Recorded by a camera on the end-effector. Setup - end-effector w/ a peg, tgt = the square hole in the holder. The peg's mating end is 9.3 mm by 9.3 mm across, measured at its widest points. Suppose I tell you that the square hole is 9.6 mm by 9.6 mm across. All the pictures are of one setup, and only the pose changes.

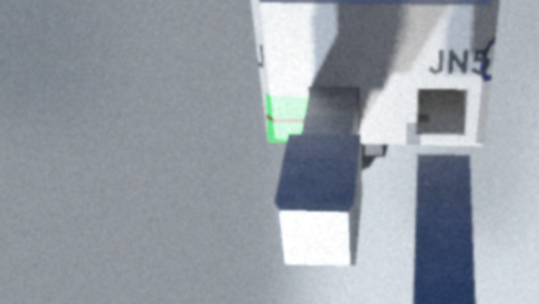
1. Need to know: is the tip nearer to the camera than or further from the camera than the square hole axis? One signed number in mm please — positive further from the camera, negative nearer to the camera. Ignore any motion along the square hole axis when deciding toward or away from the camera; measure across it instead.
0.0

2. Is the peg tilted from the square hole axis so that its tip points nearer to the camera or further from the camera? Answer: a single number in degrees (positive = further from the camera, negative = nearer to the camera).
0

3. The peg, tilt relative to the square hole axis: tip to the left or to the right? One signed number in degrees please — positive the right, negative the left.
0

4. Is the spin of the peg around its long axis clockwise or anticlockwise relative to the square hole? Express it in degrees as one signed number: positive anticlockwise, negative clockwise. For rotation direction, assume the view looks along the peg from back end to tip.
0
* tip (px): (442, 175)
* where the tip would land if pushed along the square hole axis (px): (442, 112)

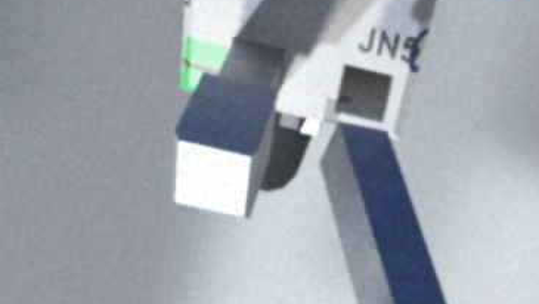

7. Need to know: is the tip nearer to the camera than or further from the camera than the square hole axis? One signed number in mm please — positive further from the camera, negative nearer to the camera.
-1.6

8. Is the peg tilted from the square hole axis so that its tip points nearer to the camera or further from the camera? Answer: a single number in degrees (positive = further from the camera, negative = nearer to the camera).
-9

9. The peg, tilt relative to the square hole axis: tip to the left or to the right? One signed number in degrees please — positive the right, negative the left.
-19

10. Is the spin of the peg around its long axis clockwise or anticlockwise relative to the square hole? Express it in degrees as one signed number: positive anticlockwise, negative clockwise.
-11
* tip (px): (352, 146)
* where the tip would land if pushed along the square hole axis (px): (363, 86)

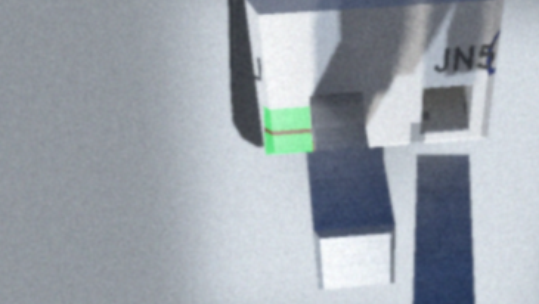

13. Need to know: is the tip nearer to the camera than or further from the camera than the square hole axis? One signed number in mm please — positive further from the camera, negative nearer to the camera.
0.6

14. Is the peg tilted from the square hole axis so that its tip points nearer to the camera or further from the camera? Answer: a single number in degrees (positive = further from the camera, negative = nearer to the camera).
5

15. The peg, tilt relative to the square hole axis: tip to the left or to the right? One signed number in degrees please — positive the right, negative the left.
8

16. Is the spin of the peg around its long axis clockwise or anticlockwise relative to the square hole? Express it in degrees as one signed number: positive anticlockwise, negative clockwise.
1
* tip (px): (442, 175)
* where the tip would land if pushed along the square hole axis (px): (428, 118)

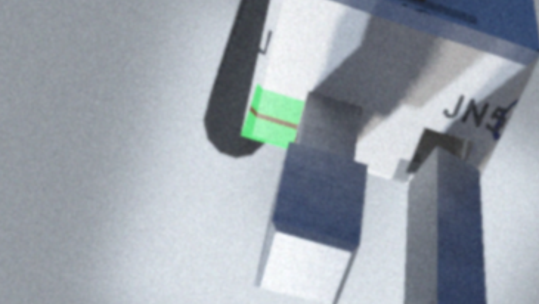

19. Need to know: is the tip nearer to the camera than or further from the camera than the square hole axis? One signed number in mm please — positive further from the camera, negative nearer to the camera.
1.5

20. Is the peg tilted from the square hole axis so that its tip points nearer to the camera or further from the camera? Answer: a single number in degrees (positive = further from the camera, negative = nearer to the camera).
-1

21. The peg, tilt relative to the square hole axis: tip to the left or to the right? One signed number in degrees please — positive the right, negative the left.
0

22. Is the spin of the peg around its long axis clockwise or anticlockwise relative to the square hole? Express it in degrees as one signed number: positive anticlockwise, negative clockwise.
-14
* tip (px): (443, 176)
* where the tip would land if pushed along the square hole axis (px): (443, 164)

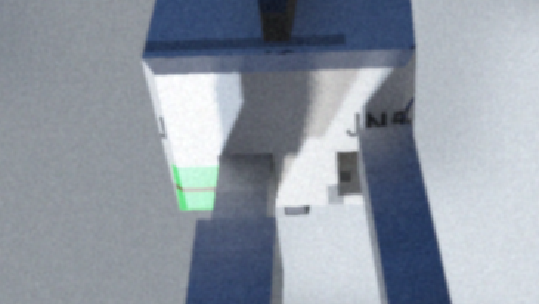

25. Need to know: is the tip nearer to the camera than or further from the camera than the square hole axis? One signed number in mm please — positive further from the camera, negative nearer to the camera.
-7.1

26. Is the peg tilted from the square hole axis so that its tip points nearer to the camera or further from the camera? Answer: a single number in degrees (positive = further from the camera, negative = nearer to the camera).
-4

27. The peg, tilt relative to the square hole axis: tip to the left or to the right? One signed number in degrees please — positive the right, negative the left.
-5

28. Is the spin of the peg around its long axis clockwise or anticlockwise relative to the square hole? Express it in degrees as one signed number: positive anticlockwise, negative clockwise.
0
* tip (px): (384, 147)
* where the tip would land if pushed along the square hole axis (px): (383, 139)

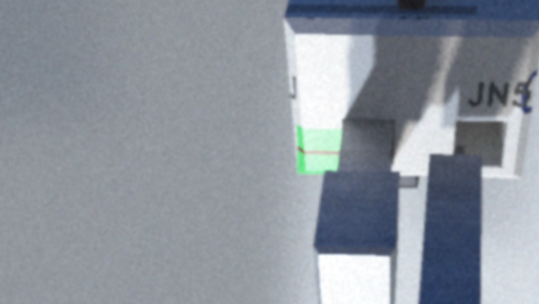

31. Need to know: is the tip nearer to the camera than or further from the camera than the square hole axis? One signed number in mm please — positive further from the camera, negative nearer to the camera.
-1.7

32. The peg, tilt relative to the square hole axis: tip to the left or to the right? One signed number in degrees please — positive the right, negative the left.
2

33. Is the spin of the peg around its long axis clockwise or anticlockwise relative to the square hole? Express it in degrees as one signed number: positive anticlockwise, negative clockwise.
0
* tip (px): (453, 175)
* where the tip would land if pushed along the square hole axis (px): (453, 138)
